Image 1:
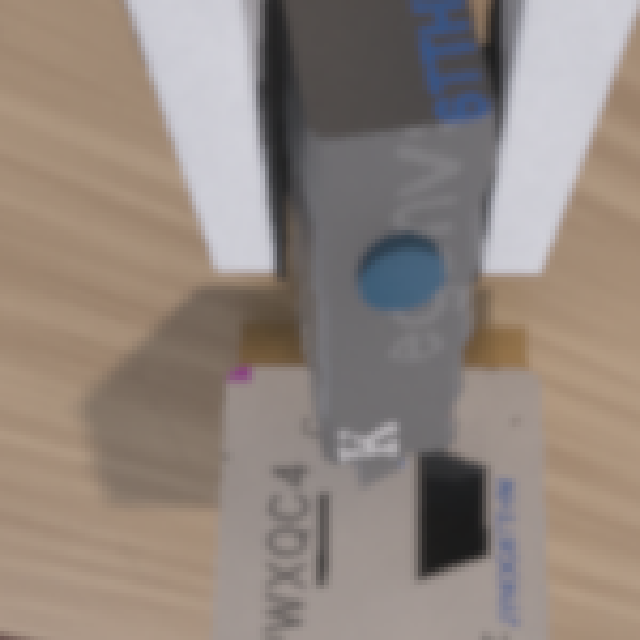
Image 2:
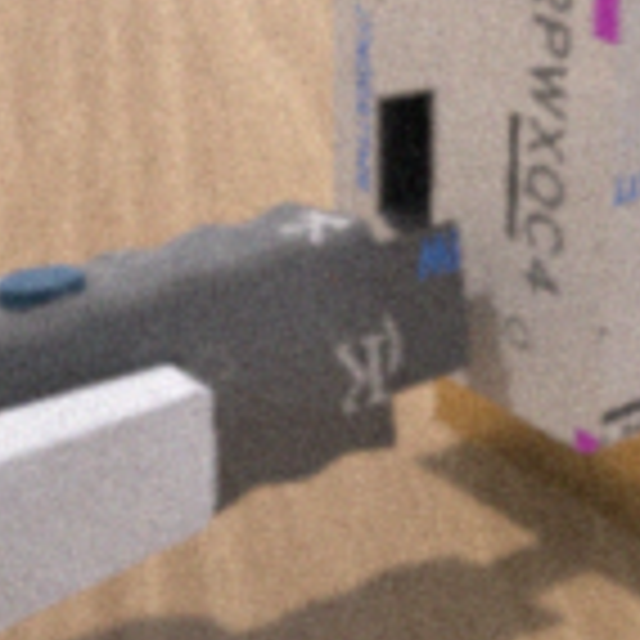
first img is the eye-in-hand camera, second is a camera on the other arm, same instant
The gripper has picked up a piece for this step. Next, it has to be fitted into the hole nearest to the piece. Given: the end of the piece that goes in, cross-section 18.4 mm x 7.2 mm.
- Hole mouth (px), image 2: (404, 168)
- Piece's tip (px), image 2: (446, 287)
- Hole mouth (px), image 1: (452, 510)
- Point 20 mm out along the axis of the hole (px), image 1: (463, 438)
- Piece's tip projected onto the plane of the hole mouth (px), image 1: (374, 447)
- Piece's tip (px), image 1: (374, 435)
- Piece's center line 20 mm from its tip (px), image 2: (310, 332)
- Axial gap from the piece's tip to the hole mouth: 3.2 mm
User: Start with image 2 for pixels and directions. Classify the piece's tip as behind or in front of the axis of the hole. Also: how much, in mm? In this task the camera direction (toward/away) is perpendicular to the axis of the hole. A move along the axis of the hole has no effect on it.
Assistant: 5.5 mm in front
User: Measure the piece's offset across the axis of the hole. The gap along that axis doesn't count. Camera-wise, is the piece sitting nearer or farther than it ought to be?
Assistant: nearer
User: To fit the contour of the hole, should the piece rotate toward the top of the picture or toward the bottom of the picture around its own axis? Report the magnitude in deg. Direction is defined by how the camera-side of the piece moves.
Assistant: 10° down
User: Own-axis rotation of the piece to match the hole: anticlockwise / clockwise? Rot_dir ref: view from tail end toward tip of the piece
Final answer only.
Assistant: Clockwise
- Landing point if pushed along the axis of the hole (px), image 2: (467, 280)
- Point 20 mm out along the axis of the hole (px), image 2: (270, 206)
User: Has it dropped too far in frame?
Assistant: Yes
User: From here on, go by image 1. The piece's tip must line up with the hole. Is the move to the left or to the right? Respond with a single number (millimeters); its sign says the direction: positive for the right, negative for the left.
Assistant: +12.8
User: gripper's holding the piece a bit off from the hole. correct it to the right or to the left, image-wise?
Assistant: to the right
